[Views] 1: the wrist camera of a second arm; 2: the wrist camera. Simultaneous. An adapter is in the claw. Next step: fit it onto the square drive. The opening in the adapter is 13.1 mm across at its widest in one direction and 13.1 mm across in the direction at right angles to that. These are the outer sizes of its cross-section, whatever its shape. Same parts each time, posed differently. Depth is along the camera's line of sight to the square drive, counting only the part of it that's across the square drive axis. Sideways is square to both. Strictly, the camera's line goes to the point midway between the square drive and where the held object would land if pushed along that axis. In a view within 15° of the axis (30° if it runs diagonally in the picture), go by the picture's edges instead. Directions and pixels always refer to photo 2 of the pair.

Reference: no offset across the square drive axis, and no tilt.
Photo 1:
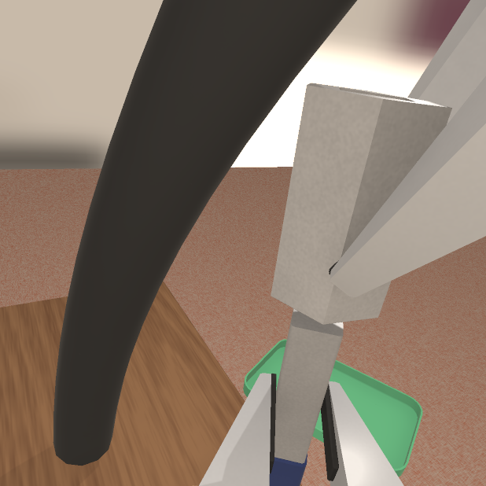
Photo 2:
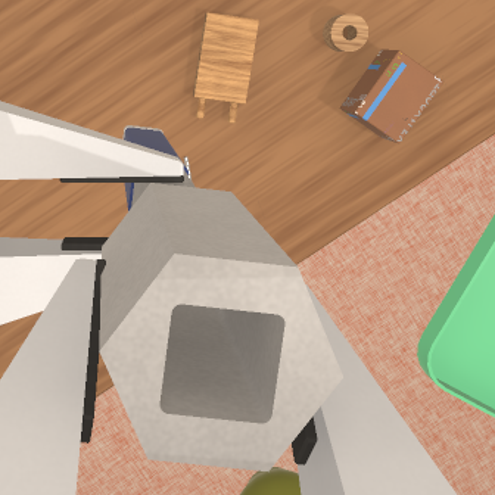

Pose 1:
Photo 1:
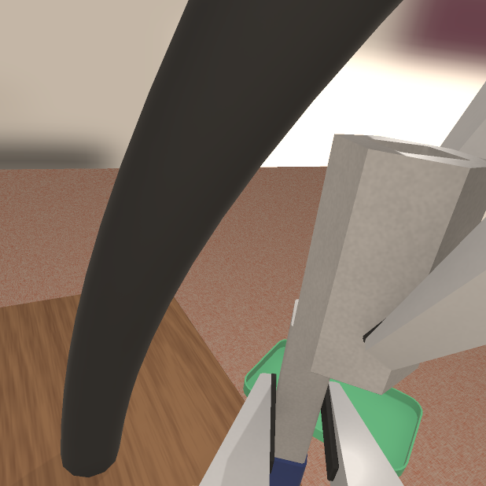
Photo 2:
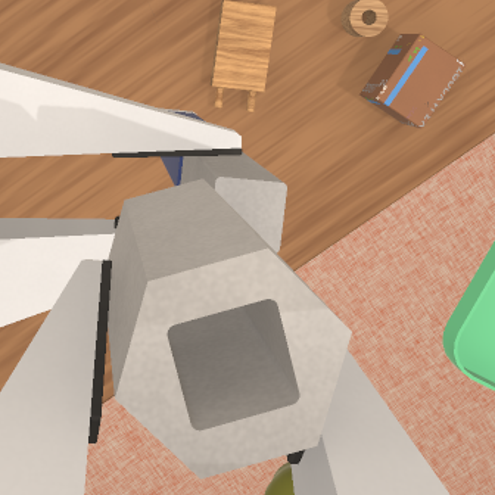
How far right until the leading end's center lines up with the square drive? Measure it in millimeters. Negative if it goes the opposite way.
13.7
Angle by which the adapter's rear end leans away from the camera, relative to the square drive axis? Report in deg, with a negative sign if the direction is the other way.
1.2
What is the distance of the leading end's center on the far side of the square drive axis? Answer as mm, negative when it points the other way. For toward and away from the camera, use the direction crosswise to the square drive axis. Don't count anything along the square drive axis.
0.0

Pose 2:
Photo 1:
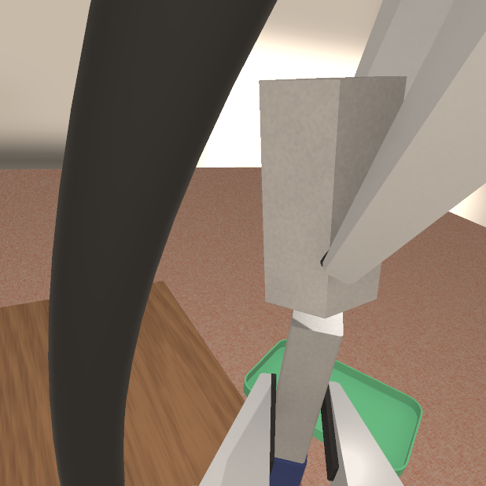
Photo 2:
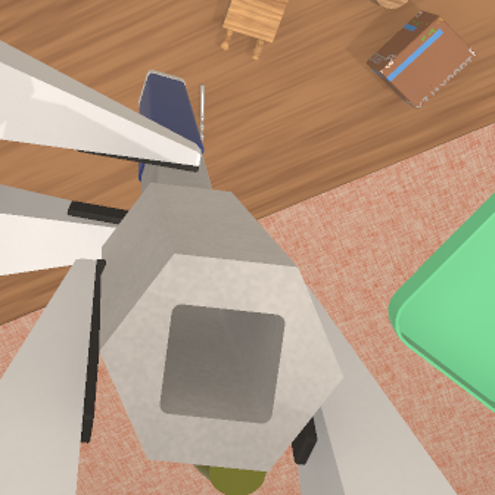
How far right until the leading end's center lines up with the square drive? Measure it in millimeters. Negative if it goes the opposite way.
0.2
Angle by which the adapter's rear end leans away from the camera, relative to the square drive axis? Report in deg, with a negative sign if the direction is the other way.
-8.5
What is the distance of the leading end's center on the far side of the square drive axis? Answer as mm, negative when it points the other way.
-2.5

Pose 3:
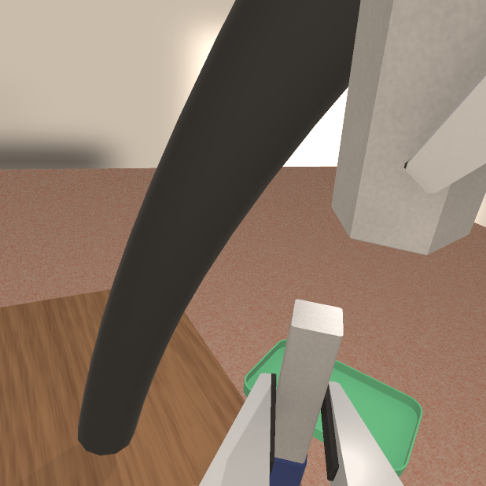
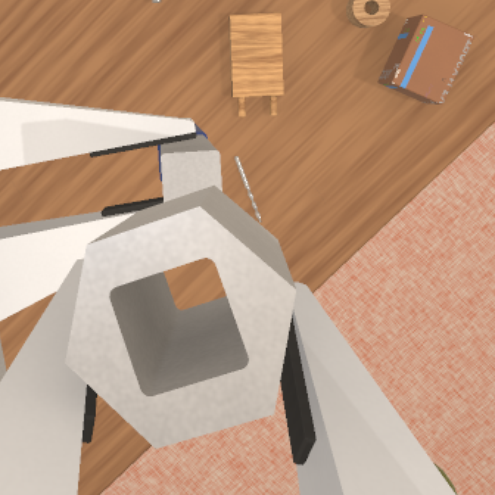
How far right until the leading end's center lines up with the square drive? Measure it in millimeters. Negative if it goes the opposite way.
-0.1
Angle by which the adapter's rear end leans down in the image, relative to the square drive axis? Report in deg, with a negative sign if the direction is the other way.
-4.6
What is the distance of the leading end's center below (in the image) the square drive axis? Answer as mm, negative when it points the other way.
10.9

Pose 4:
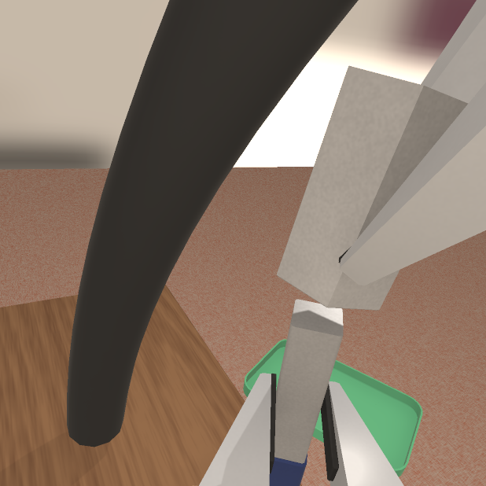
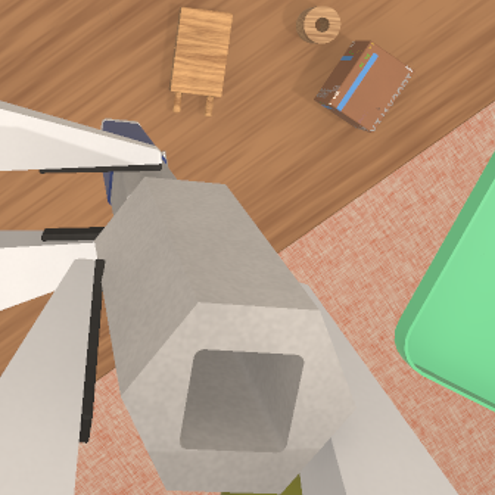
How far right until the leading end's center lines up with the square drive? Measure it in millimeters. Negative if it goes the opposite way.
-1.6
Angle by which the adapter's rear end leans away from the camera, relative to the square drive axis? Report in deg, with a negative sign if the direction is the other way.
8.9
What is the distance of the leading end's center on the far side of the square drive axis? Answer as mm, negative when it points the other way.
1.3
